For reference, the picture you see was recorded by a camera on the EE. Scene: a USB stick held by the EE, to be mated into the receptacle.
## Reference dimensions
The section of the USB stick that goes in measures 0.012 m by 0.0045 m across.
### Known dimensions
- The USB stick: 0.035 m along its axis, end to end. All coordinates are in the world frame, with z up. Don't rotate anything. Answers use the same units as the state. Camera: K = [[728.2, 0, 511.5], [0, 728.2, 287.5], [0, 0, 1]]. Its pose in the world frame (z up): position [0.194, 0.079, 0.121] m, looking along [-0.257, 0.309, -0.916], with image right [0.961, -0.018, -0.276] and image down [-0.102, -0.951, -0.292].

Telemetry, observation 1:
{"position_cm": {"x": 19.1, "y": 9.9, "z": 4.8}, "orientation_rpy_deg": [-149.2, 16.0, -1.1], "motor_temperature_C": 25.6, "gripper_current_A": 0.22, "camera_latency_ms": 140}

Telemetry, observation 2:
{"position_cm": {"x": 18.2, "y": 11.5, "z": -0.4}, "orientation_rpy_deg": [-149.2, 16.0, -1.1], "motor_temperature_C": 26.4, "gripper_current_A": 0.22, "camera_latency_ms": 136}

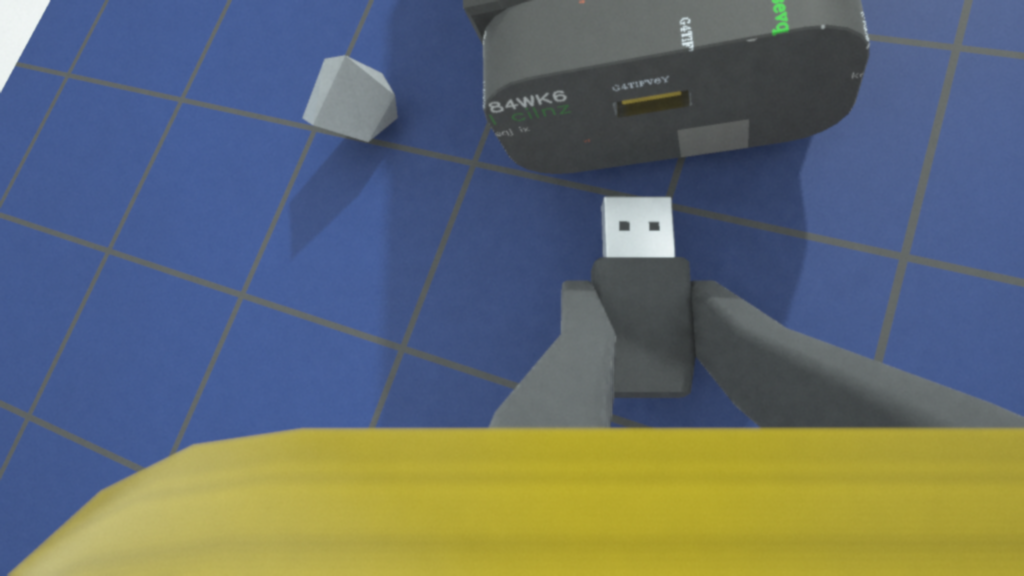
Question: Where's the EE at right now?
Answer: {"x": 18.2, "y": 11.5, "z": -0.4}
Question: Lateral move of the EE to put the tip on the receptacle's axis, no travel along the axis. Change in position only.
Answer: {"x": 0.5, "y": 0.0, "z": 1.4}
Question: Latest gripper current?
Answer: 0.22 A
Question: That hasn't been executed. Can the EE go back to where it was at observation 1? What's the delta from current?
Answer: {"x": 0.9, "y": -1.6, "z": 5.2}
